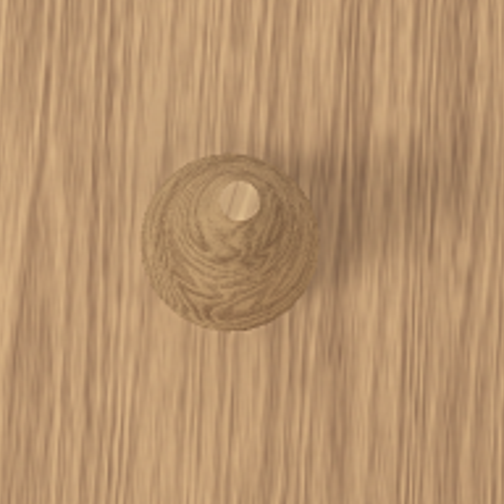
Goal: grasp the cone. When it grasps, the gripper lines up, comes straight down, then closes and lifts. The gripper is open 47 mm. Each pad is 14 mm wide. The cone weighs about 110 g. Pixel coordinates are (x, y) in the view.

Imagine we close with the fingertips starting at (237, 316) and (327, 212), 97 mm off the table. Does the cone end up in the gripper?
No
